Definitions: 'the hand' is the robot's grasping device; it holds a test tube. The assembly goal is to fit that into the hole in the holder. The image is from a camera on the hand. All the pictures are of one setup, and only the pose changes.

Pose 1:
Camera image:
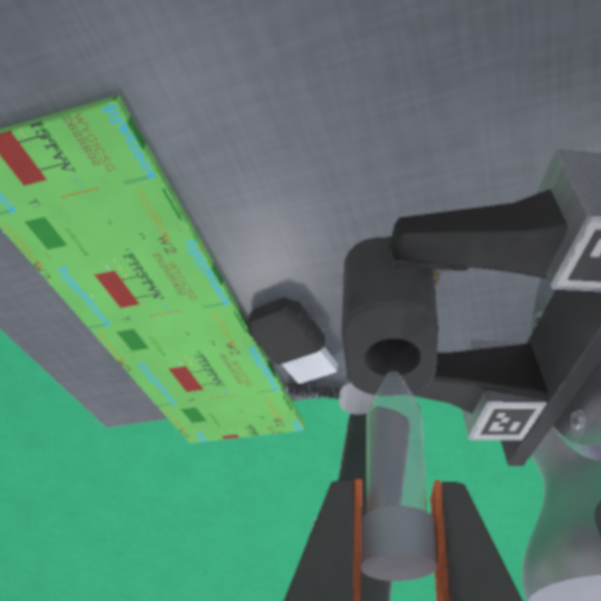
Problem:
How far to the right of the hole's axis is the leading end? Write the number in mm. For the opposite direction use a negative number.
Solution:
0.0

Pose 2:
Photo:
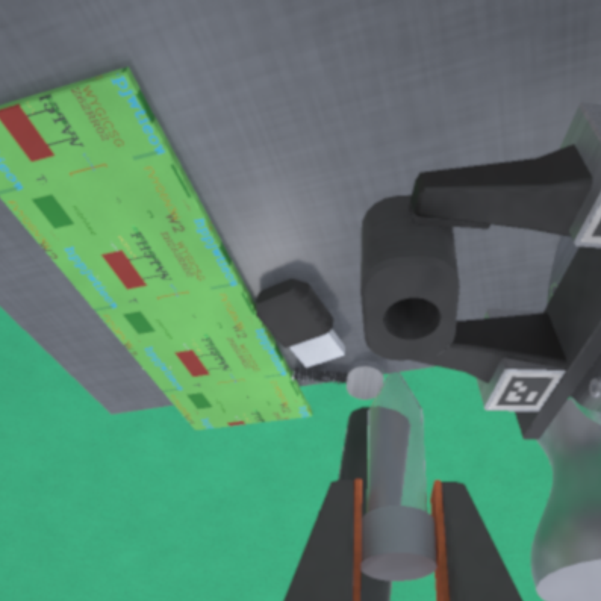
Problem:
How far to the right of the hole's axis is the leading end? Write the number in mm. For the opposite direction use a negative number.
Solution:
-4.3
